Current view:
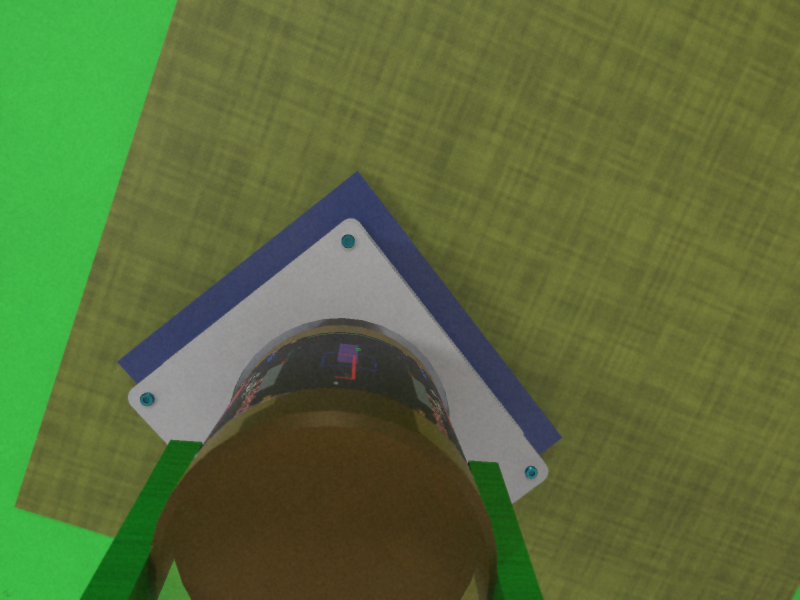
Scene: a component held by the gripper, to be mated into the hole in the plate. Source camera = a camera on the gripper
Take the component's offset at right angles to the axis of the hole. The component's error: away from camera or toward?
Toward the camera.
